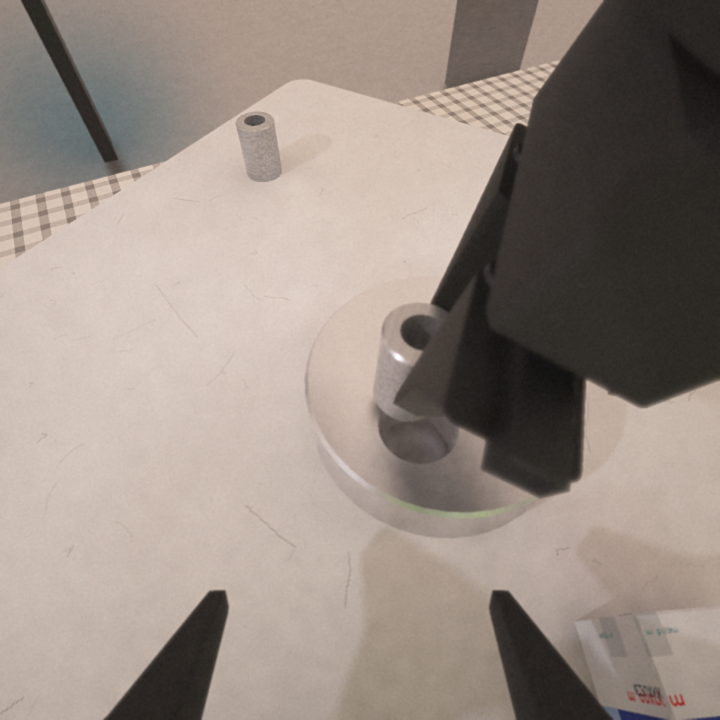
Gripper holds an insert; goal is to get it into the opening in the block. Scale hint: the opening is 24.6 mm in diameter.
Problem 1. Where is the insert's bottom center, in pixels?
(406, 390)
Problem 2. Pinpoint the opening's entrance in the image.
(418, 425)
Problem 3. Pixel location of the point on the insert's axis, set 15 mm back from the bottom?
(414, 364)
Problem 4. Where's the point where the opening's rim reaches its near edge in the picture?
(410, 462)
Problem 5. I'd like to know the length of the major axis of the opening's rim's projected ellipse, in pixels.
82 px
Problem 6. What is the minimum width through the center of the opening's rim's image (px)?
72 px
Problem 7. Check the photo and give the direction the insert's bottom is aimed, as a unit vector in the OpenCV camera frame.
[-0.05, 0.55, 0.83]
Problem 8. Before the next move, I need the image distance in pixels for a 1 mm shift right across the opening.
3.3
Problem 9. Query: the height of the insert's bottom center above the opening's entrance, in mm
5.8 mm
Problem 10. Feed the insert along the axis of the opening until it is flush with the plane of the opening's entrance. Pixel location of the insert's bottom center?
(404, 400)
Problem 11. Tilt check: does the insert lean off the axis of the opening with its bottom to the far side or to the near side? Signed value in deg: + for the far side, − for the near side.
0
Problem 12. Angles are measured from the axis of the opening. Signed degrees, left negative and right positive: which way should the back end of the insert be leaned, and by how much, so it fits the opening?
-3°
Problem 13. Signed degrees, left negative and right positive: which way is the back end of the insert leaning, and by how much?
+3°
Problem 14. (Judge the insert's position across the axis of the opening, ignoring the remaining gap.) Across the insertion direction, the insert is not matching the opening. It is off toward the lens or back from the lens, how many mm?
Back from the lens, 7.5 mm.
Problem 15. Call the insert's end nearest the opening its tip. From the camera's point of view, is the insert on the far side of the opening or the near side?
The far side
